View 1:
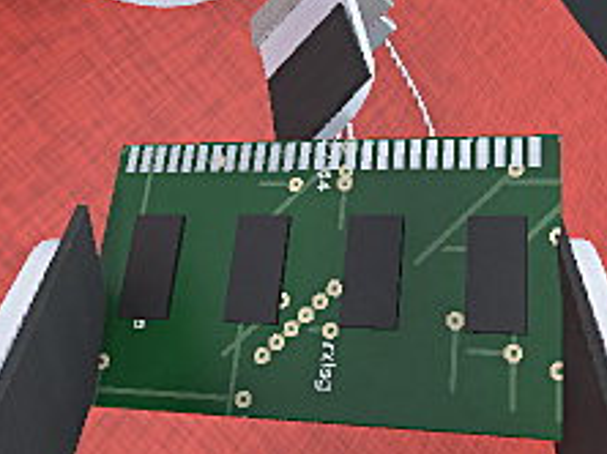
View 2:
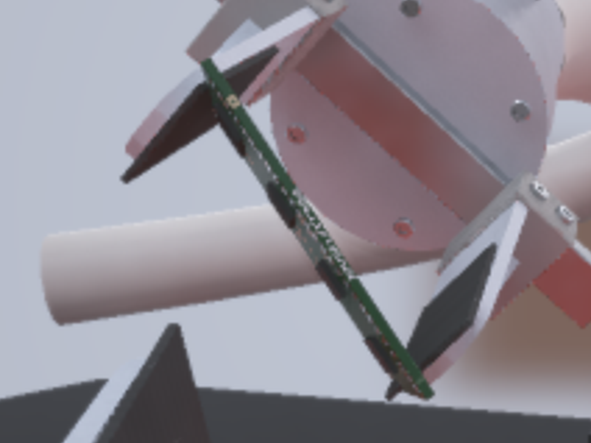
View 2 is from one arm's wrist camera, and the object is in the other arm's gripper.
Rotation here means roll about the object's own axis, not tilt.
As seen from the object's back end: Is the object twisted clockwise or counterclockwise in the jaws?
counterclockwise

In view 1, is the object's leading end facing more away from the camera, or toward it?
away

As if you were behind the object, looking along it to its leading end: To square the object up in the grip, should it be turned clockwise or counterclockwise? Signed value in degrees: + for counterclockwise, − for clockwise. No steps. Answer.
-16

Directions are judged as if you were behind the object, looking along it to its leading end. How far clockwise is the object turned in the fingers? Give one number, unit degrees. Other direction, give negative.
-16
